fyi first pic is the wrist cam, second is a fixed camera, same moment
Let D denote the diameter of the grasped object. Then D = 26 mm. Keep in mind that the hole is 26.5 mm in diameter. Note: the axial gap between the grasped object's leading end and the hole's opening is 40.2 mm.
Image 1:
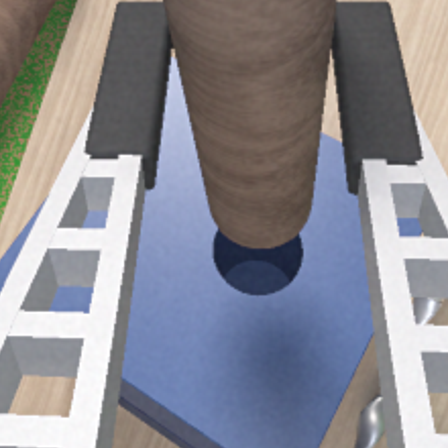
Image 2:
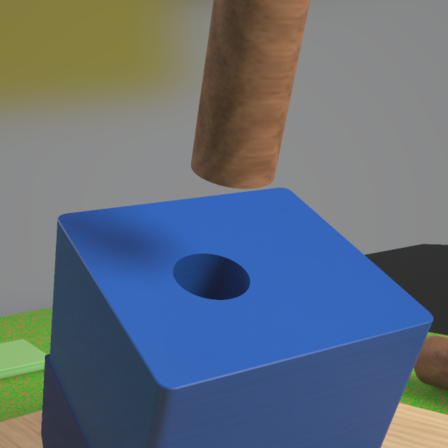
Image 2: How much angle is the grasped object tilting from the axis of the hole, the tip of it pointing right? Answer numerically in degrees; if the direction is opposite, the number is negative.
1

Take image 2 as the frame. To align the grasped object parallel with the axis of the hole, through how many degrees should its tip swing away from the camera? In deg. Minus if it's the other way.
3

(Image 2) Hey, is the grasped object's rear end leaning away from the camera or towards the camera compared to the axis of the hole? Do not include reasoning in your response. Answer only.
away
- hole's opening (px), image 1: [257, 249]
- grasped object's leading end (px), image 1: [259, 197]
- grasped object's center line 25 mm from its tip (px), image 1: [257, 158]
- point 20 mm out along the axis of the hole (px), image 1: [258, 225]
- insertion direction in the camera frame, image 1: [0.06, 0.55, 0.84]
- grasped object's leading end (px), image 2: [232, 170]
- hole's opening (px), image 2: [211, 275]
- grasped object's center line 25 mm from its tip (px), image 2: [245, 91]
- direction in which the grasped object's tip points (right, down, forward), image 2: [-0.13, 0.87, 0.47]
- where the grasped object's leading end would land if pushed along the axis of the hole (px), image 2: [211, 276]
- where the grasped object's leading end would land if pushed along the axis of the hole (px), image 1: [258, 249]
